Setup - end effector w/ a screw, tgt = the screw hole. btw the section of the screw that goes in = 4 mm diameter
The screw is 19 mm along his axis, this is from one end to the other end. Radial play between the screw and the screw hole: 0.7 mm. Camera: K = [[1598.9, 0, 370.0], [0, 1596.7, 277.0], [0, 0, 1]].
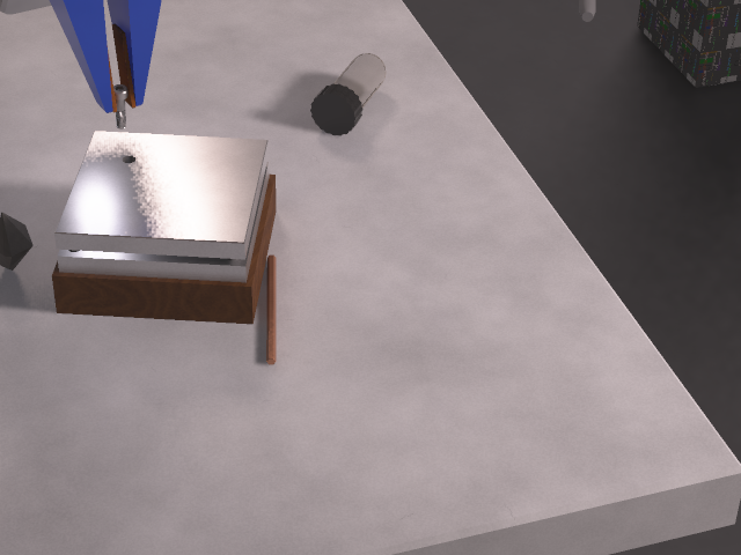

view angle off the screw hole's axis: 57.2°
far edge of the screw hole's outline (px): (128, 155)

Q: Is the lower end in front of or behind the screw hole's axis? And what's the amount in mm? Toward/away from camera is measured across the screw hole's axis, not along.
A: 1.5 mm behind

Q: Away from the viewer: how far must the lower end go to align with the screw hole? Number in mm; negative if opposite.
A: -1.5
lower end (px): (121, 126)
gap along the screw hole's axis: 14.8 mm
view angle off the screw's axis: 50.1°

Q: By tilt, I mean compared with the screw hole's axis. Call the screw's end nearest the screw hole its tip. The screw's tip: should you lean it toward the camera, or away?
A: toward
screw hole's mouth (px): (129, 159)

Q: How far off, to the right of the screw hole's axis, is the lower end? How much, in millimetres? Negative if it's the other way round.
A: -1.8

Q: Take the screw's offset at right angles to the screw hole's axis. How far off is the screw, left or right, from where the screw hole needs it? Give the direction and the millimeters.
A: 1.8 mm left
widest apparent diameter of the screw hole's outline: 14 px
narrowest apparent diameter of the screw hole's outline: 7 px
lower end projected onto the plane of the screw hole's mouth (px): (124, 157)
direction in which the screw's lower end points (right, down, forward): [-0.08, 0.70, 0.71]
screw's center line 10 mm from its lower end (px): (120, 106)
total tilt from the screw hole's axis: 8.6°
